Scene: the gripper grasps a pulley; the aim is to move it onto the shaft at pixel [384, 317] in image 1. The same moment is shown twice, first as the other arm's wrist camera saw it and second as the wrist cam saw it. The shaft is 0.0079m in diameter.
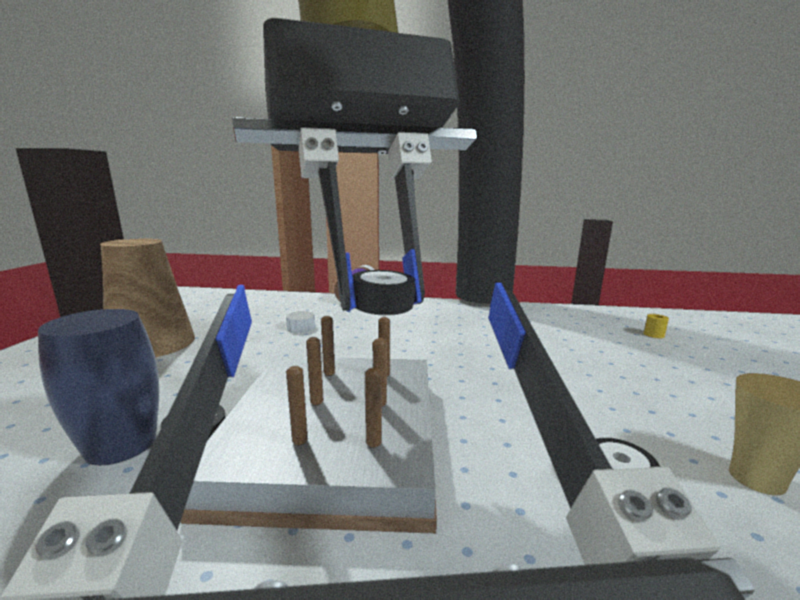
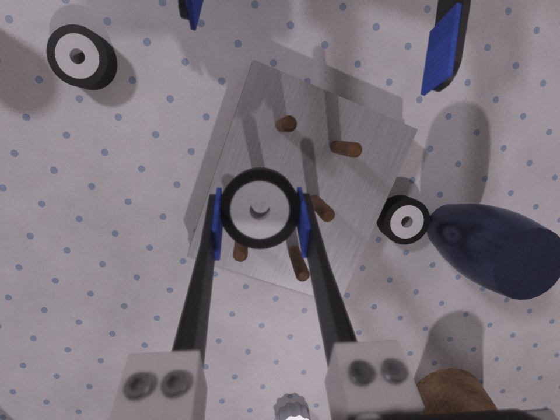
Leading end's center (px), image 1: (382, 305)
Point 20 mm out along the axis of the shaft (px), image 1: (384, 286)
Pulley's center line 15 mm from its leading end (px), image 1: (383, 277)
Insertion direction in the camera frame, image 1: [-0.01, 0.95, 0.31]
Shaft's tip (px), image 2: (240, 255)
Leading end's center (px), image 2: (260, 203)
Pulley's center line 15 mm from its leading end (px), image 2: (259, 210)
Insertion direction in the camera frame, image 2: [-0.09, -0.23, 0.97]
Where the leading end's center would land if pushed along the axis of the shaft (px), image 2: (259, 196)
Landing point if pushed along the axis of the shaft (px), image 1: (382, 338)
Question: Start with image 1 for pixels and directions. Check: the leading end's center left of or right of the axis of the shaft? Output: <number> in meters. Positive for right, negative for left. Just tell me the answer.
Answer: -0.0010
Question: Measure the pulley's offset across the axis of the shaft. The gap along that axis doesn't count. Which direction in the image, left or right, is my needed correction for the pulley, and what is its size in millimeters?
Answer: Right, 1.0 mm
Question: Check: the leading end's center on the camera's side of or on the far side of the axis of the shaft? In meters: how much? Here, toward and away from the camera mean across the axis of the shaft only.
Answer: Camera's side, 0.0334 m
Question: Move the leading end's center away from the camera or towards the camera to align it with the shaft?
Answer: Away
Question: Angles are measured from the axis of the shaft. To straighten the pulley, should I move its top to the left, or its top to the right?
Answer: Top to the left
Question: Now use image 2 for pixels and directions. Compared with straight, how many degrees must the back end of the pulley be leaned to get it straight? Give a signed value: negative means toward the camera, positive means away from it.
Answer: +2°
